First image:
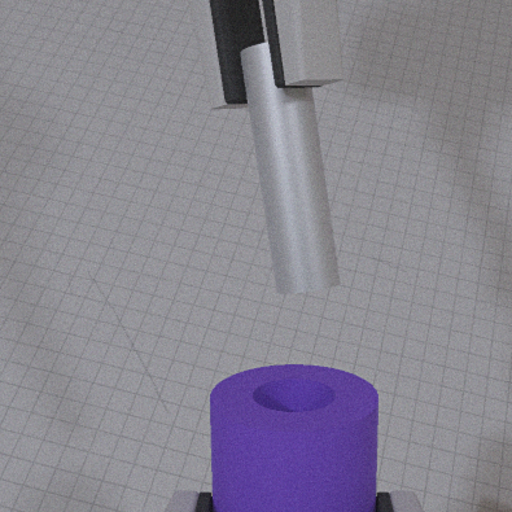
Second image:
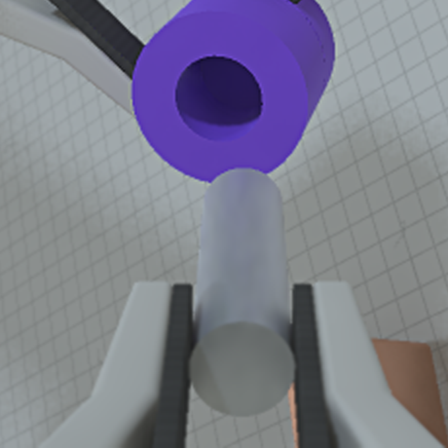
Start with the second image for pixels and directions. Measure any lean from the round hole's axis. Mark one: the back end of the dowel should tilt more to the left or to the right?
left

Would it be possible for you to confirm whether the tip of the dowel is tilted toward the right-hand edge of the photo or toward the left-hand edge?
It is tilted toward the left-hand edge.

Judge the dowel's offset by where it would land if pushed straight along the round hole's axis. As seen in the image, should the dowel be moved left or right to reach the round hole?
Left

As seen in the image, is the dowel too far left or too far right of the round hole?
Too far right

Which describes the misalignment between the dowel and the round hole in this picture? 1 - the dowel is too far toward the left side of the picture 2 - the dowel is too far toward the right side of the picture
2

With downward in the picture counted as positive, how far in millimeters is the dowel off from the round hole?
+9.6 mm
